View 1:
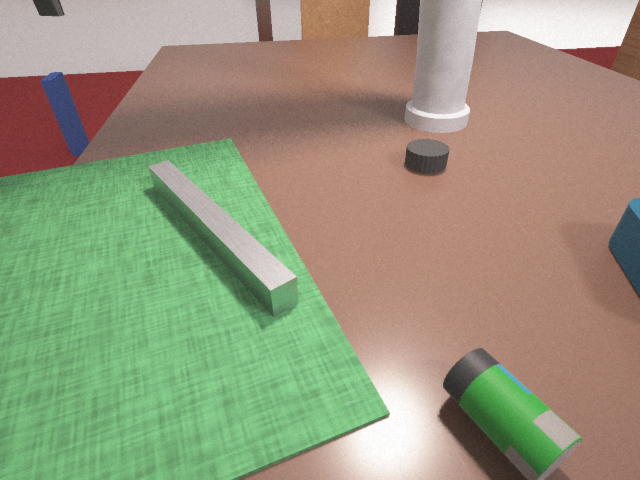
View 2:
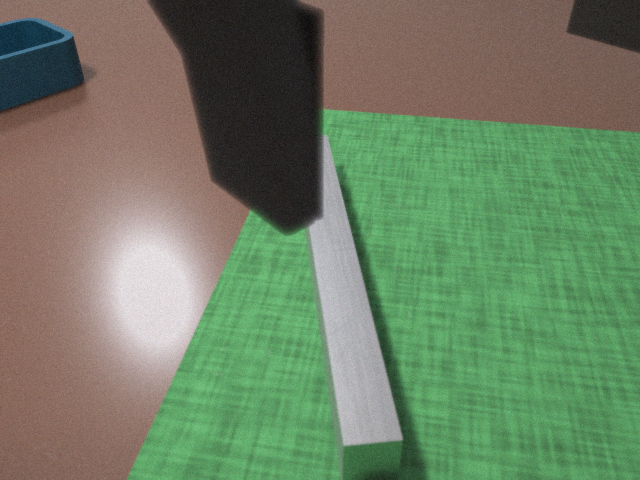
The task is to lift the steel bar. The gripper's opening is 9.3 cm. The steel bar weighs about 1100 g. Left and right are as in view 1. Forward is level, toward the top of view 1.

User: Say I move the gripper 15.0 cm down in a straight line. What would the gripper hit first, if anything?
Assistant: Nothing
